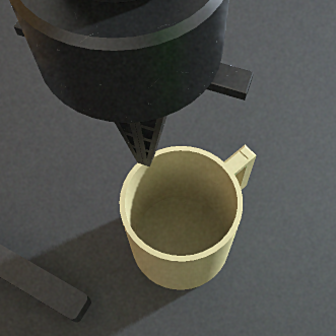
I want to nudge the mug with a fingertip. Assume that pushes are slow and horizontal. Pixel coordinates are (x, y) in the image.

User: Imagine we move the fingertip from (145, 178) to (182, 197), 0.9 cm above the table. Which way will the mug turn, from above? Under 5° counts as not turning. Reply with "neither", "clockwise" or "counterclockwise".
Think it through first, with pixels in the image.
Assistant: In the image, it goes mostly right.
The center of mass is at (186, 220). Projected to the push's height, it's at (186, 231).
The push's line passes above the center of mass.
Pushing right, above the center of mass, turns it clockwise.
Answer: clockwise
